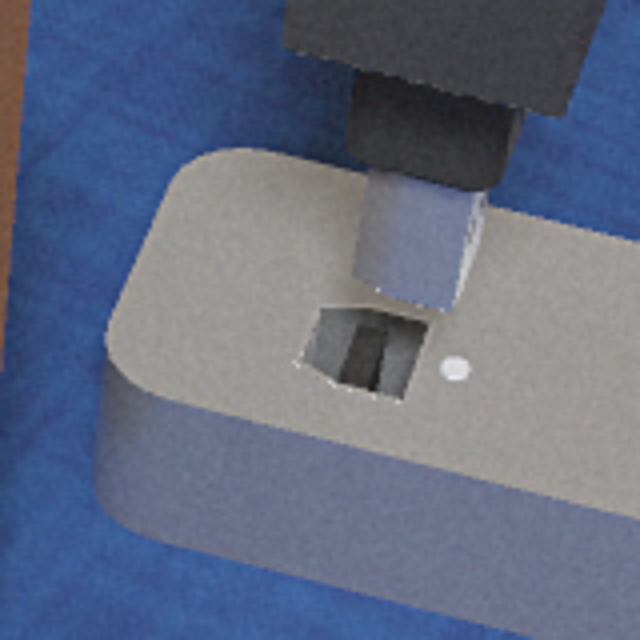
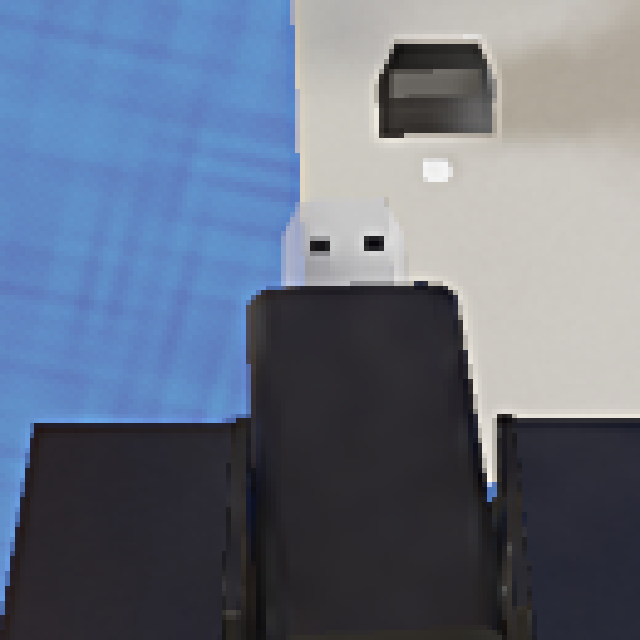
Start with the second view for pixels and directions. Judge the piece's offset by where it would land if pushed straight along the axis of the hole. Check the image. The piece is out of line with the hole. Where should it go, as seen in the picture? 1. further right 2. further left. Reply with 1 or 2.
1
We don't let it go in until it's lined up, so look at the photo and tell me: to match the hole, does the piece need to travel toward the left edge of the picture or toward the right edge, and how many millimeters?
Toward the right edge, 6.9 mm
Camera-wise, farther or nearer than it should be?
Farther
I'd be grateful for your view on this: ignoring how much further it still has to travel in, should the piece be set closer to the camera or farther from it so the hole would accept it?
closer
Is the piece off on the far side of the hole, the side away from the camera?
Yes
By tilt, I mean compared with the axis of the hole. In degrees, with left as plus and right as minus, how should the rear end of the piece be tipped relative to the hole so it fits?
+3°
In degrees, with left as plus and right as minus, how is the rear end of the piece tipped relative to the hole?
-3°
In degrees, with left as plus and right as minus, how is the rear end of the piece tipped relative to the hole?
-3°
